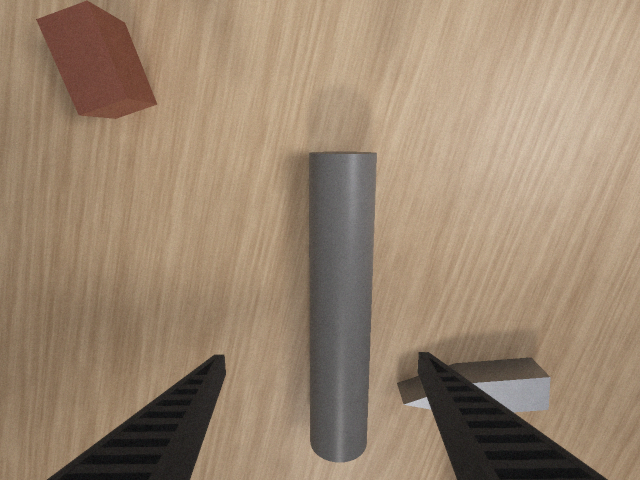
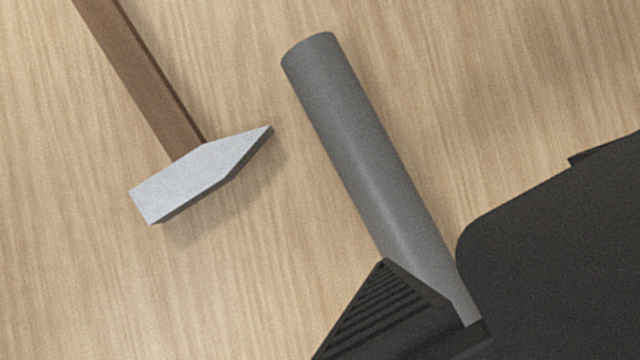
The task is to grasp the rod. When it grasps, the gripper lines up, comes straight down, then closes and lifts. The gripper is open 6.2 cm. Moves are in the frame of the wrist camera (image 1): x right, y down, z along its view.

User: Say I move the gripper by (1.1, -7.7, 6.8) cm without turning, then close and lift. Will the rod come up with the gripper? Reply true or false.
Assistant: true
